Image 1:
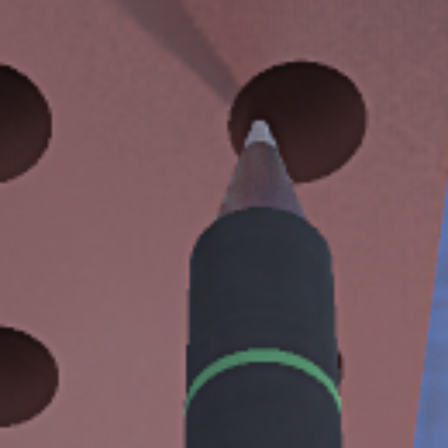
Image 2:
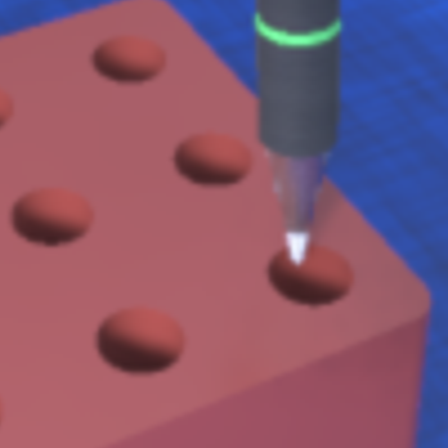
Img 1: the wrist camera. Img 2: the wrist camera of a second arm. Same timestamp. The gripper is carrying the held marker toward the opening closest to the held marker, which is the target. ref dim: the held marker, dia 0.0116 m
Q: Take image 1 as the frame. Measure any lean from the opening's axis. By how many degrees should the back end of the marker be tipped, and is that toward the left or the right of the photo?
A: 5.0°, toward the right.

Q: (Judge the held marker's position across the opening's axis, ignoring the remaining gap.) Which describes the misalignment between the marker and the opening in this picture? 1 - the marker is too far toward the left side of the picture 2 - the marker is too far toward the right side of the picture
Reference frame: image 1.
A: 1

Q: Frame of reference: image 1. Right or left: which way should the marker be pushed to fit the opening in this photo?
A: It should be pushed to the right.

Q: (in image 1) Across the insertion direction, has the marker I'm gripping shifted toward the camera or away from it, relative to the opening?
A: It has shifted toward the camera.
